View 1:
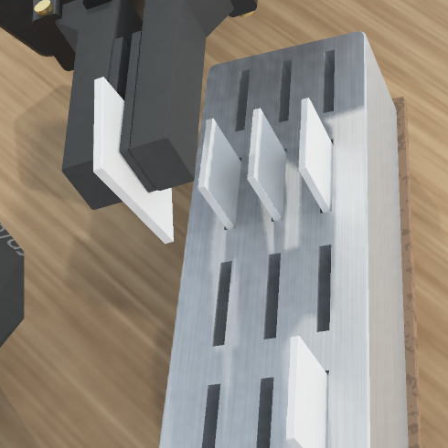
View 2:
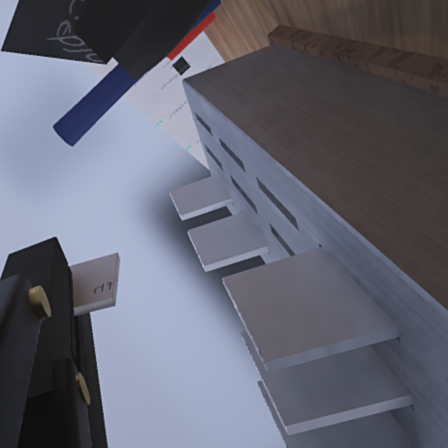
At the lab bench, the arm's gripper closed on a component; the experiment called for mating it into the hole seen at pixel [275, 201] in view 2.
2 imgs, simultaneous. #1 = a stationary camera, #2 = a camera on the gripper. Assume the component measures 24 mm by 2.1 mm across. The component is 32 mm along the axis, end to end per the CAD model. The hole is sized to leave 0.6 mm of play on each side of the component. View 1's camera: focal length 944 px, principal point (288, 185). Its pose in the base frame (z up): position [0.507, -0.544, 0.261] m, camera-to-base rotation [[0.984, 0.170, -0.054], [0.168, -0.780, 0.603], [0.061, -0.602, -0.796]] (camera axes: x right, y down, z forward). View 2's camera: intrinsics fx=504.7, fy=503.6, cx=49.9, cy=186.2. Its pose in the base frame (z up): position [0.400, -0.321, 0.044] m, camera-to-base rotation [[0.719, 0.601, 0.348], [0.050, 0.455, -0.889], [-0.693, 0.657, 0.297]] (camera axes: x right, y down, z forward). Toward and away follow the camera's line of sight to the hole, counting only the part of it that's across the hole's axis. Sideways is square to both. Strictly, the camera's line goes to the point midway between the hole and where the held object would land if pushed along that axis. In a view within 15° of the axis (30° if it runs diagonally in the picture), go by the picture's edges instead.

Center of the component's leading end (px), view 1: (168, 198)
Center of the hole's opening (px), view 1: (222, 302)
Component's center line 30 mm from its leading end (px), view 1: (102, 127)
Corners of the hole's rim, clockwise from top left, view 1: (220, 262), (232, 260), (224, 344), (212, 346)
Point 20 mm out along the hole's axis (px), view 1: (190, 262)
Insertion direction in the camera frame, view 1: [0.34, 0.58, 0.74]
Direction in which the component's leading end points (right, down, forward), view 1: [0.35, 0.50, 0.79]
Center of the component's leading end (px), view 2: (117, 276)
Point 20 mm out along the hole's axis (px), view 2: (192, 228)
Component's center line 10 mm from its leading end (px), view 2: (79, 286)
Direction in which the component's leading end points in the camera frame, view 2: [0.91, -0.30, -0.27]
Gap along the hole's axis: 41.1 mm
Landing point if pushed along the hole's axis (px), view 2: (285, 221)
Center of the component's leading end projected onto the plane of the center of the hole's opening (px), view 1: (236, 287)
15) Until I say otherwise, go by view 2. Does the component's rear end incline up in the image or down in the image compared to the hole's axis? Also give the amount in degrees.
Up, 3 degrees
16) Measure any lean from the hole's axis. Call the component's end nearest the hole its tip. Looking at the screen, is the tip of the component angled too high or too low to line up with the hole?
Too low
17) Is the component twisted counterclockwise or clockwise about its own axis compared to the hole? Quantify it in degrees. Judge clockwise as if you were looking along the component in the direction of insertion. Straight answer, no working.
Counterclockwise, 7 degrees
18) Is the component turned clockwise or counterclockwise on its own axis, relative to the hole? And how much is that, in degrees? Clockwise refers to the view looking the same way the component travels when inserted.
Counterclockwise, 7 degrees
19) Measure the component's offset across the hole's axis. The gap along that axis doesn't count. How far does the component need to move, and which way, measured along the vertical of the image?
5.2 mm toward the top
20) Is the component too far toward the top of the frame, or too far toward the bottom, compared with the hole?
Too far toward the bottom
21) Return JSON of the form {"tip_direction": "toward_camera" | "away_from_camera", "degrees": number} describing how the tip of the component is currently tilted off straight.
{"tip_direction": "toward_camera", "degrees": 5}
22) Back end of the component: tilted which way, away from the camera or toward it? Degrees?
Away from the camera, 5°
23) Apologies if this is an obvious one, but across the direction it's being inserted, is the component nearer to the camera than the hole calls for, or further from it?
nearer
